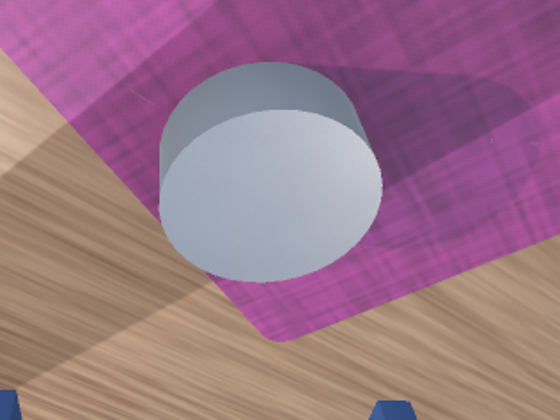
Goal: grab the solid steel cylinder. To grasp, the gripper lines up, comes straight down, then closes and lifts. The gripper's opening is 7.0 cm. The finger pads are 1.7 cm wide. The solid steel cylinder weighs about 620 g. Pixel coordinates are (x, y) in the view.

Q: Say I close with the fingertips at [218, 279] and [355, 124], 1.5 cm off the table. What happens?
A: A finger hits the solid steel cylinder on the way in.
